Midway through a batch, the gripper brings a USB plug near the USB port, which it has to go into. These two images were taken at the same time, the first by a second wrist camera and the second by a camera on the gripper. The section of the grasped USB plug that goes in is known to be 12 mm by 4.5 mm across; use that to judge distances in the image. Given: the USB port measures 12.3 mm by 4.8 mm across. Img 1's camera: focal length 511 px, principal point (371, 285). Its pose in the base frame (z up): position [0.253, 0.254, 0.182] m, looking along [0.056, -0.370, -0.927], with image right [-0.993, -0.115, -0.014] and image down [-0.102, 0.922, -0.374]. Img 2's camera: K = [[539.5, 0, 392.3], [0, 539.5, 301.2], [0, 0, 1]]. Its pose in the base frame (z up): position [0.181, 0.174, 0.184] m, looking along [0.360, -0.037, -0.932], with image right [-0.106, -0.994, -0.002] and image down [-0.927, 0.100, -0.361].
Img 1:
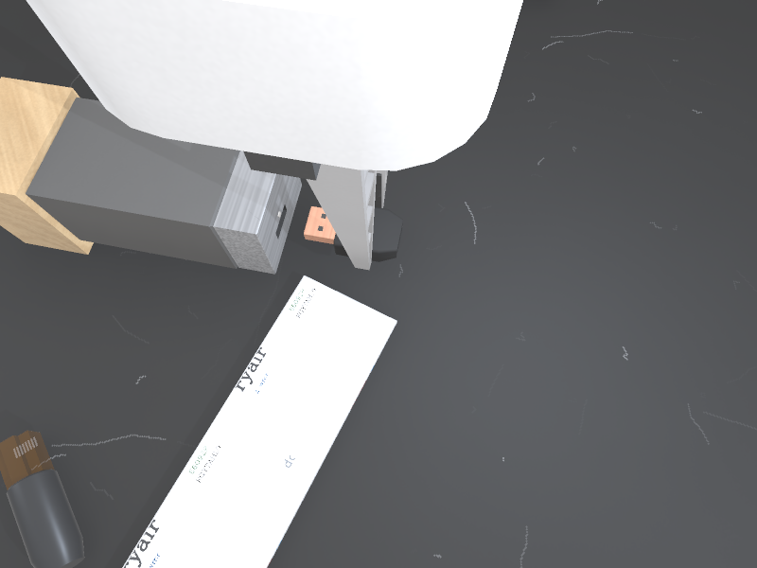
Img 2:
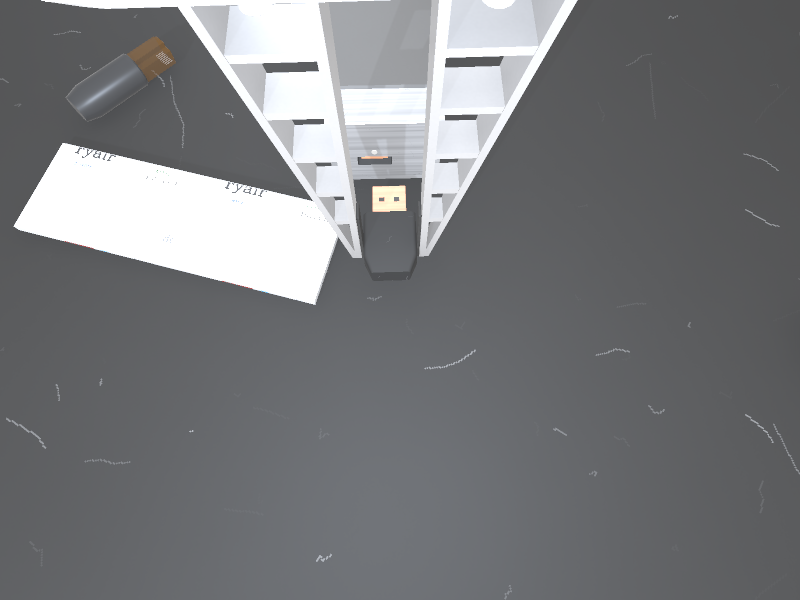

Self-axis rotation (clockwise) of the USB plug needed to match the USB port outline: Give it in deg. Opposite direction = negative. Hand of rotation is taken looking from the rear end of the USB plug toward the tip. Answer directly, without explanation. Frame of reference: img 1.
1
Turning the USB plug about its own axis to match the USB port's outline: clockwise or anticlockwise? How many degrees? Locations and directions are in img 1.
1 deg clockwise
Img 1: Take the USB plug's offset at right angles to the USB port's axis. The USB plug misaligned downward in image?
No
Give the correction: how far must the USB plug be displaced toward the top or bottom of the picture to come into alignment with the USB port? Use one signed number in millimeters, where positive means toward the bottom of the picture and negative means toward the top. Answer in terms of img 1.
+1 mm
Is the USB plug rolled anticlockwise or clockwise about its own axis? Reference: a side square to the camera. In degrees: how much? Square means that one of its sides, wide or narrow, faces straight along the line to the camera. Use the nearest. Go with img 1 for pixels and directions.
26 deg clockwise
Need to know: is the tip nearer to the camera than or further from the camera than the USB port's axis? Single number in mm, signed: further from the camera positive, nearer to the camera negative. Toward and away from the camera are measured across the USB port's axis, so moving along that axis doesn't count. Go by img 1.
8
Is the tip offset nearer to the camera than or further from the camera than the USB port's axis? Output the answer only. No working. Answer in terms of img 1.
further
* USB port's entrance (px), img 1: (281, 221)
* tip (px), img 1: (308, 222)
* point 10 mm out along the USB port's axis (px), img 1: (308, 226)
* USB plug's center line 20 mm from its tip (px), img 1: (360, 231)
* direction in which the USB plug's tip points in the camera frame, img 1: [-0.98, -0.18, 0.09]
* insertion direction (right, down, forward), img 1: [-0.98, -0.18, 0.09]
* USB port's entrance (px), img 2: (374, 160)
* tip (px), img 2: (388, 189)
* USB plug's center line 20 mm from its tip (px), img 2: (390, 237)
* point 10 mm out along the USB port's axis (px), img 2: (375, 184)
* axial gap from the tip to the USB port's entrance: 8 mm
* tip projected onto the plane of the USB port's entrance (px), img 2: (388, 171)
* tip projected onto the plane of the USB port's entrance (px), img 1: (288, 219)
